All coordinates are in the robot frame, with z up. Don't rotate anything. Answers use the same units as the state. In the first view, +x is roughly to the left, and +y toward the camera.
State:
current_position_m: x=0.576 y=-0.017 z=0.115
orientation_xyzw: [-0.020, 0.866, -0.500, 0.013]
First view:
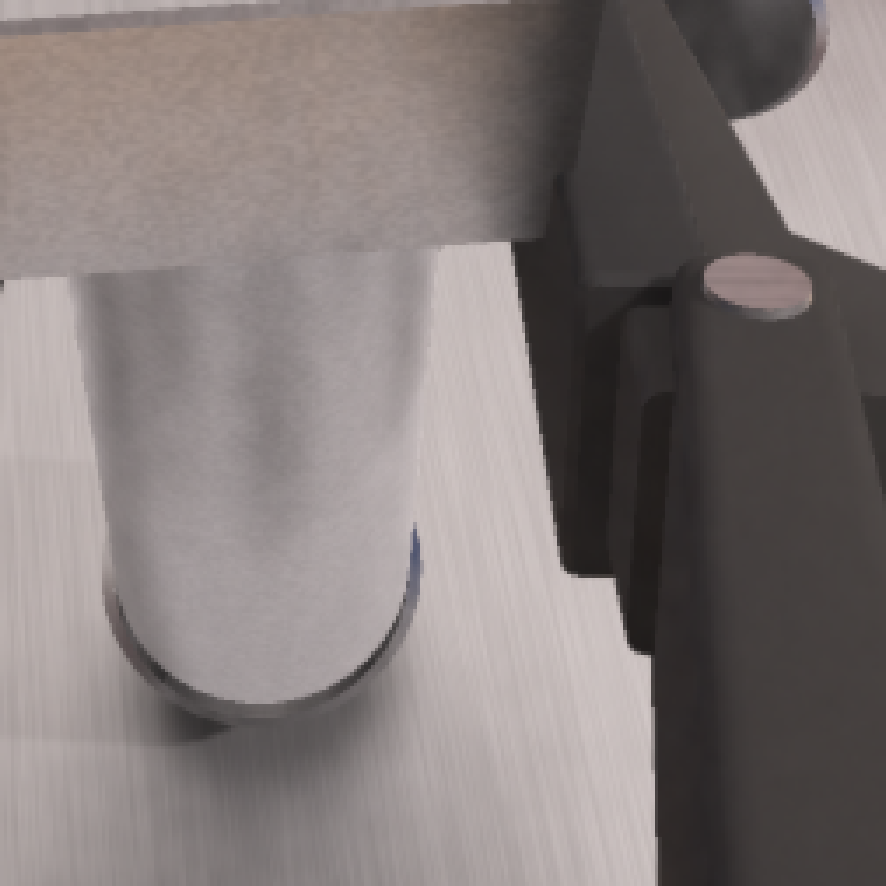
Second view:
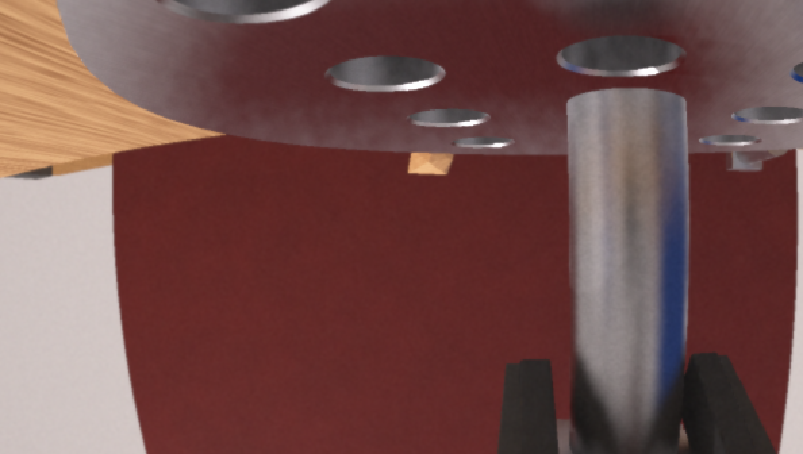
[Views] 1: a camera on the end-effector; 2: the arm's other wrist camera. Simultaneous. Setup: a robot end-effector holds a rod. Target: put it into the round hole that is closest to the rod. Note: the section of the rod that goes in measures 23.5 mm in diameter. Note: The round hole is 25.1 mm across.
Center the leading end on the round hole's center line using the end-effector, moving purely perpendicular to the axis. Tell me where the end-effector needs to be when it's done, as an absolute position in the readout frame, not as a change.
x=0.577 y=-0.021 z=0.115
